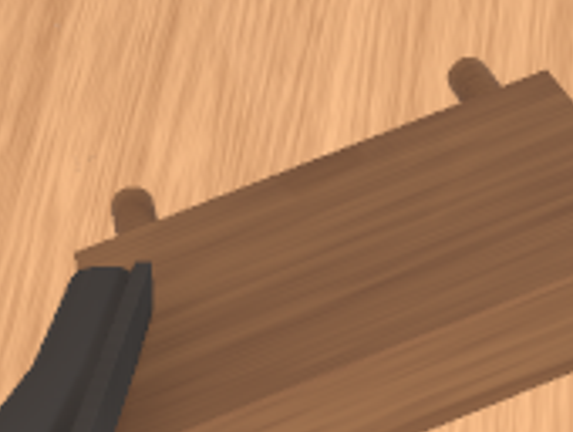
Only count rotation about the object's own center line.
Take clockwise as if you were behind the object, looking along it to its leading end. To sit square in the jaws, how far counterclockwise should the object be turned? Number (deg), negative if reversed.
-17.9
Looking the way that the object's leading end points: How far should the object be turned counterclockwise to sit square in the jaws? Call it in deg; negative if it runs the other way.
-17.9
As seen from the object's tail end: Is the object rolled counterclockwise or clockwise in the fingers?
counterclockwise
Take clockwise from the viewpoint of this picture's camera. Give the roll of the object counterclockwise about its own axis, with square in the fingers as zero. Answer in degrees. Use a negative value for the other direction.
17.9
